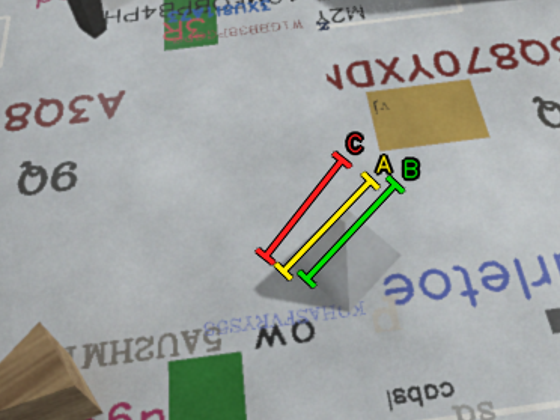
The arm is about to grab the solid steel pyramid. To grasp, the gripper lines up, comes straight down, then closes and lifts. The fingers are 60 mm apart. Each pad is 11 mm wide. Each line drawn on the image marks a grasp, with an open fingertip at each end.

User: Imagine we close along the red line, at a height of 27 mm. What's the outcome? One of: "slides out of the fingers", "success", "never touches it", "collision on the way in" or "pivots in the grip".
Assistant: never touches it
